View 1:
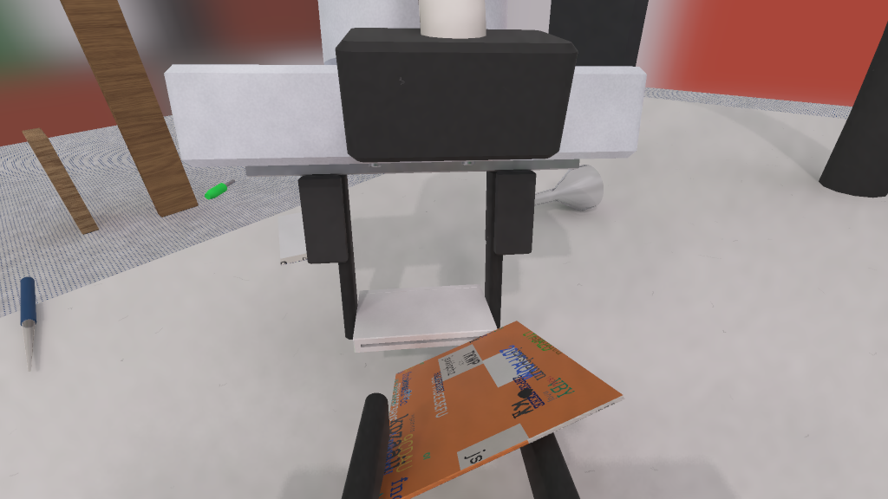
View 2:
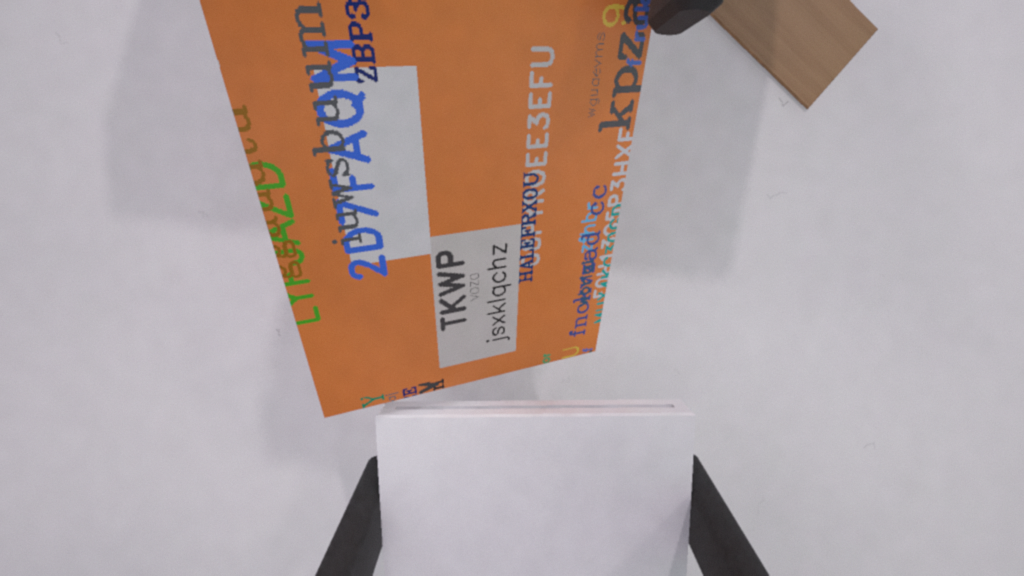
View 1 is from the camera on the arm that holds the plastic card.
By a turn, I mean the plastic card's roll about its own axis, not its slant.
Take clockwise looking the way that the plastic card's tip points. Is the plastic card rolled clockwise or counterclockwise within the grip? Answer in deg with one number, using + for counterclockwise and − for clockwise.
22
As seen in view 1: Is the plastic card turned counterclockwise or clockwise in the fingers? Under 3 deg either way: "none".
Counterclockwise
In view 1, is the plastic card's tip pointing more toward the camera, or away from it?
Away
